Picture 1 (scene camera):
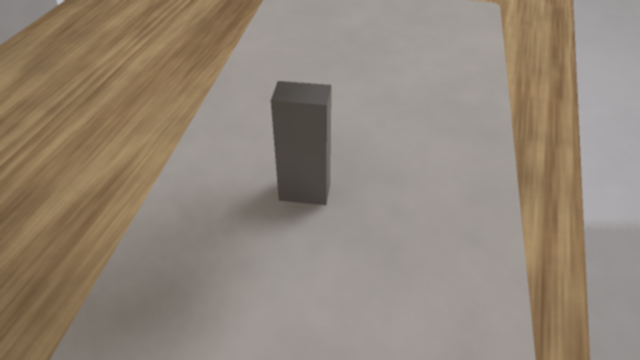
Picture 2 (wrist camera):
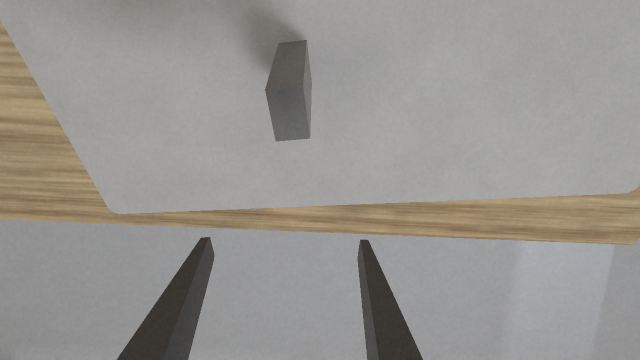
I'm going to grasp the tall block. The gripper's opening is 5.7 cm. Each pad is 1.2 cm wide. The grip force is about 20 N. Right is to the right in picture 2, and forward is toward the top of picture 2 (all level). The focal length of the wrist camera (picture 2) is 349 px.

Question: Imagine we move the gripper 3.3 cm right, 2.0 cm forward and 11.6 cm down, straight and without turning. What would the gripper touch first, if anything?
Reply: The tall block

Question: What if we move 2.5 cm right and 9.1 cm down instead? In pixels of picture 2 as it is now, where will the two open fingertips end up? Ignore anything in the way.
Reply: (290, 128) and (386, 130)

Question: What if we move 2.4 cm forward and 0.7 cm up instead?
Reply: (193, 214) and (365, 216)
